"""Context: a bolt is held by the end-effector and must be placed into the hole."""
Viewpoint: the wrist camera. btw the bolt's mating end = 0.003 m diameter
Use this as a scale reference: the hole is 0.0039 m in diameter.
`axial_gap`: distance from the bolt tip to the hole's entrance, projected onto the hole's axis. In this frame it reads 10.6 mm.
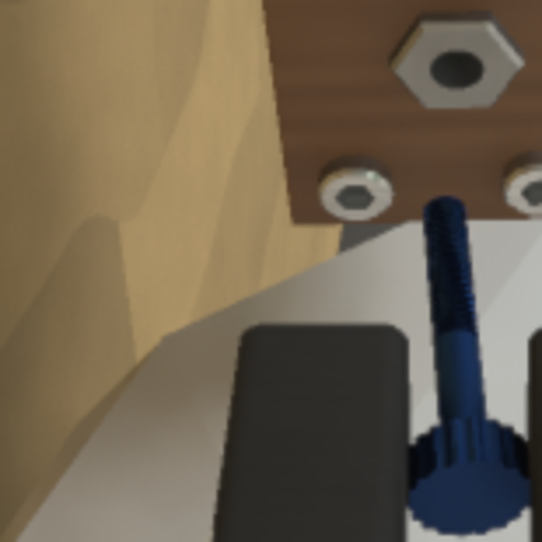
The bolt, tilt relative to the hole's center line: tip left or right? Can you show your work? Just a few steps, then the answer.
Tip at x=444, y=209
20 mm back along its center line: x=469, y=492
If it were straight, that would be at x=443, y=498
The difference has a component of 26.4 px right
At about 17.76 px/mm, that's 26.4 / 17.76 = 1.5 mm
Its rear end leans asin(1.5 / 20) = 4° that way, so its tip points left
Final answer: left

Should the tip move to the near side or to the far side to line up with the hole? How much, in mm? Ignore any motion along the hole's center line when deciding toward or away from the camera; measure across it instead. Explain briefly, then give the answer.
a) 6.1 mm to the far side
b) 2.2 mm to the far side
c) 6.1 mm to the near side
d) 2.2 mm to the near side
Tip at x=444, y=209, hole at x=457, y=70
Gap along the axis ≈ 10.6 mm
Pushed straight in, it lands at x=444, y=91
Its miss has a component of 21.6 px to the far side
Scale that way ≈ 9.81 px/mm
Offset = 21.6 / 9.81 = 2.2 mm
Final answer: d

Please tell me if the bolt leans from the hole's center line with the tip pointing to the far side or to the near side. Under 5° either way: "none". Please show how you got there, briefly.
Tip at x=444, y=209
20 mm back along its center line: x=469, y=492
If it were straight, that would be at x=443, y=498
The difference has a component of 4.1 px to the near side
At about 10.1 px/mm, that's 4.1 / 10.1 = 0.4 mm
Its rear end leans asin(0.4 / 20) = 1° that way, so its tip points to the far side
Final answer: none

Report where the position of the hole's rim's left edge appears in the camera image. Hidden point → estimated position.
x=429, y=70
